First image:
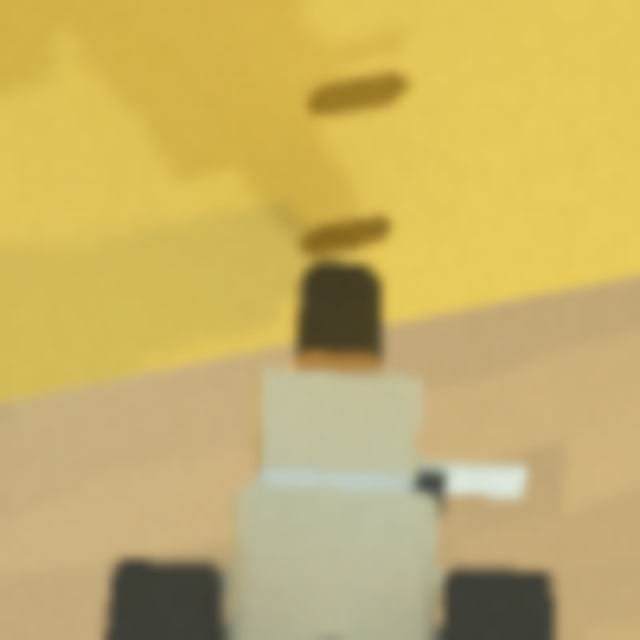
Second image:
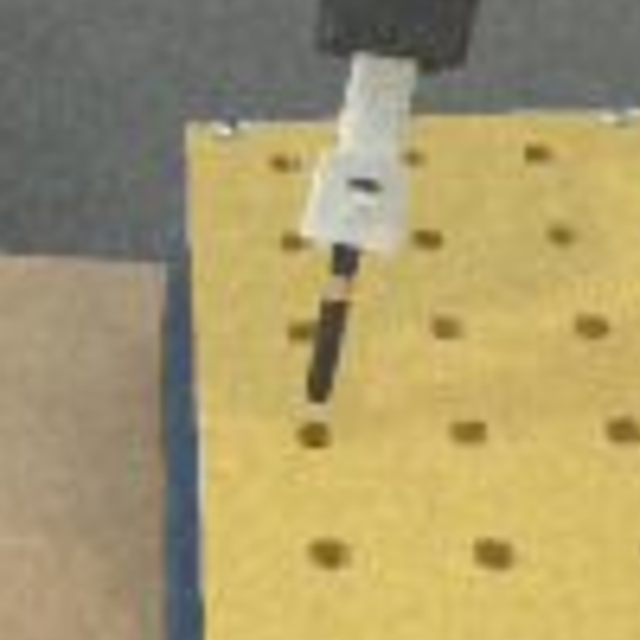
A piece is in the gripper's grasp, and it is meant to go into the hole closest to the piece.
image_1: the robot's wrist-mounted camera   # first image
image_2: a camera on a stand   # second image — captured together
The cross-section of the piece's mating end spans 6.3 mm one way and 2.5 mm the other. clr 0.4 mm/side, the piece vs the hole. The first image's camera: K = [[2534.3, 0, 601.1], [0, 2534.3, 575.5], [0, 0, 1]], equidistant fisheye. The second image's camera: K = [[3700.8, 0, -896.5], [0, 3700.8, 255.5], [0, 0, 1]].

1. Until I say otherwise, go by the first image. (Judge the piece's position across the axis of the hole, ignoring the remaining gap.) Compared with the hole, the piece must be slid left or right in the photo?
Right

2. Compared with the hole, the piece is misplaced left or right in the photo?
Left

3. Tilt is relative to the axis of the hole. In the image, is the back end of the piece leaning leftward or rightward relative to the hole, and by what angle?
Leftward, 13.5°

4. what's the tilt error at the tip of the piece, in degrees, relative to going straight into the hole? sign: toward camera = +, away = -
-17.4°

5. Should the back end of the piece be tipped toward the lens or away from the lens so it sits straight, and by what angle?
Away from the lens, 17.4°

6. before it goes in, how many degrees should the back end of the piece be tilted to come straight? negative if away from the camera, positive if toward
-17.4°
